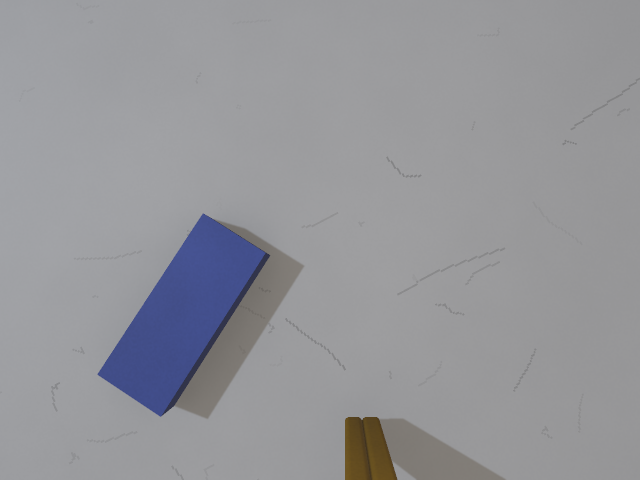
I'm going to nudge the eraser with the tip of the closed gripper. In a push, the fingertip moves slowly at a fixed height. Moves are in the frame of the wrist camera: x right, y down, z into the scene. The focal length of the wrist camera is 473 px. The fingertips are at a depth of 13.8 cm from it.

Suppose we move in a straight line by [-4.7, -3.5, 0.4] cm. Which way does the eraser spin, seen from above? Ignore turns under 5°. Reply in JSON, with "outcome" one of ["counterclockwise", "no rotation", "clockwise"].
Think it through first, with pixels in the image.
The push goes from [361, 427] to [205, 306].
In the image, it goes mostly left.
The center of mass is at [188, 311].
The push's line passes above the center of mass.
Pushing left, above the center of mass, turns it counterclockwise.
Answer: {"outcome": "counterclockwise"}

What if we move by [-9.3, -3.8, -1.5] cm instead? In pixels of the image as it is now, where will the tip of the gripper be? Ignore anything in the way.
[10, 306]

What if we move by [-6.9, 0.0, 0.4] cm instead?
[133, 422]
